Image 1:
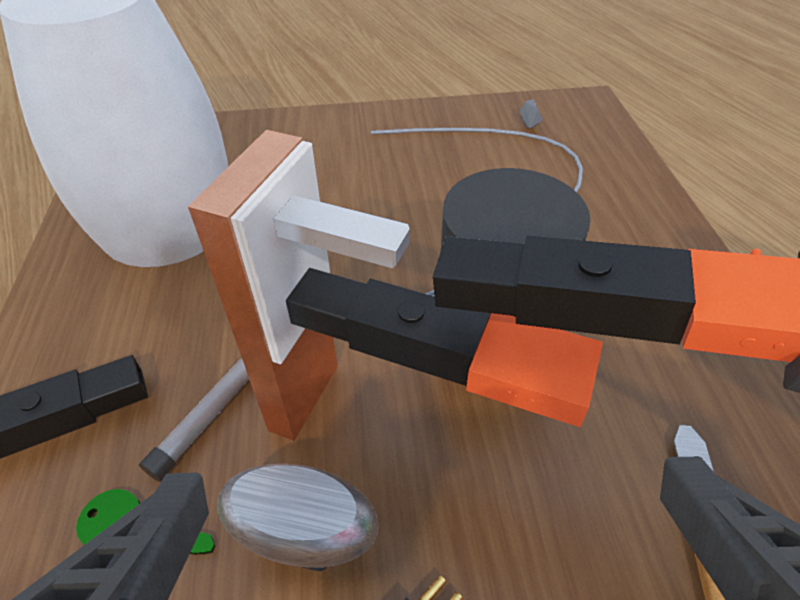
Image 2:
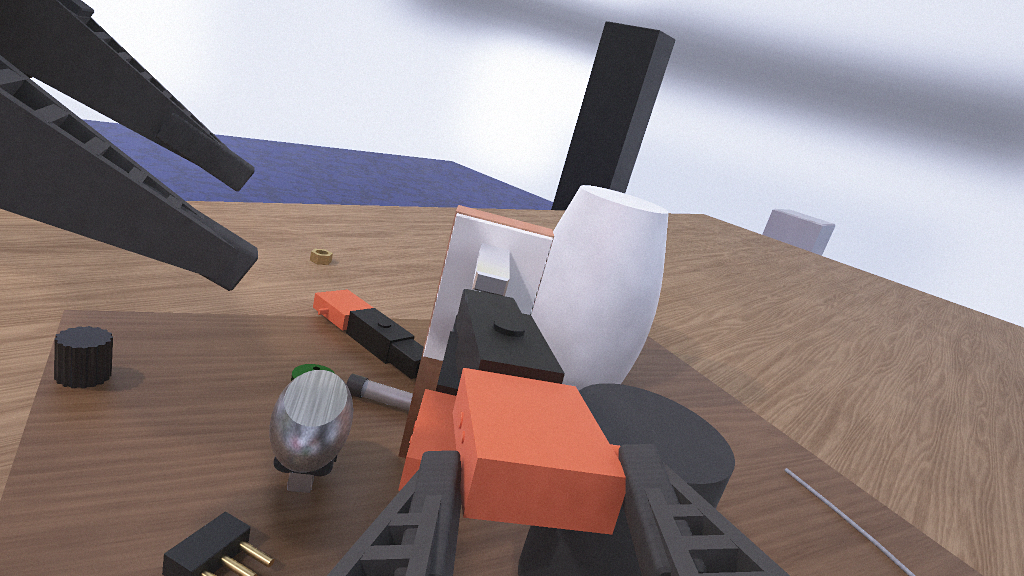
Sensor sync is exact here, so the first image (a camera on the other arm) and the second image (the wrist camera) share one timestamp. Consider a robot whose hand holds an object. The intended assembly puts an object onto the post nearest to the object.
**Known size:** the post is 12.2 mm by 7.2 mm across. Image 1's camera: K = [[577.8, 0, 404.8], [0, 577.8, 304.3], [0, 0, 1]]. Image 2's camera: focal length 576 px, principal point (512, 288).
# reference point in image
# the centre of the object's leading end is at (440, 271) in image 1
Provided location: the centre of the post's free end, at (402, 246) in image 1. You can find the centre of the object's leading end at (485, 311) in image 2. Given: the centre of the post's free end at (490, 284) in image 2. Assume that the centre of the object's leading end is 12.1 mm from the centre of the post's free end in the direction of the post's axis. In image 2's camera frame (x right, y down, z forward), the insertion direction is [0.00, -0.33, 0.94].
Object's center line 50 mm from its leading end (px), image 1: (616, 289)
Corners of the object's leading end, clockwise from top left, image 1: (445, 234), (447, 266), (435, 307), (432, 276)
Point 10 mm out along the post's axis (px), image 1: (434, 255)
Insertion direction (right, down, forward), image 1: [-0.93, -0.27, 0.25]
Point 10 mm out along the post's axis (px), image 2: (489, 294)
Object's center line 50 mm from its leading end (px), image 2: (504, 369)
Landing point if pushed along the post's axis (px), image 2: (486, 299)
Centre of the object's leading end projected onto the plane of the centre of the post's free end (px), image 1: (402, 260)
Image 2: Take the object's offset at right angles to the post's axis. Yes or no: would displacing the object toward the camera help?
Yes
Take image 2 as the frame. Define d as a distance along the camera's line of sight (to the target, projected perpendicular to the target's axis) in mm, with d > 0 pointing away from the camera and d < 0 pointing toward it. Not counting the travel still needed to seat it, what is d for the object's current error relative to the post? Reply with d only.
5.6
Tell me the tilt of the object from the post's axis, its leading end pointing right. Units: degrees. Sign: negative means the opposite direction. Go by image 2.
-7.6
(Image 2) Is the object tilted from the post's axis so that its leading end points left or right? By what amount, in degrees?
Left, 7.6°
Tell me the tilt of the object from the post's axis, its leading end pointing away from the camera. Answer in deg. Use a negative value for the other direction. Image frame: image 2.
4.7
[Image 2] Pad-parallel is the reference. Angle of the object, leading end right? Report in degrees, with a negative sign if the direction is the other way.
-8.2
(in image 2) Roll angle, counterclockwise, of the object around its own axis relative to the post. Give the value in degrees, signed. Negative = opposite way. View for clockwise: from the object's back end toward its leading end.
0.9
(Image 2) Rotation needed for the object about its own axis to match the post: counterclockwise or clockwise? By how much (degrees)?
Clockwise, 0.9°
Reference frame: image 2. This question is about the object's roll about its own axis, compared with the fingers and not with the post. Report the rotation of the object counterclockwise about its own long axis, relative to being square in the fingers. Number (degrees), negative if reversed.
-15.7
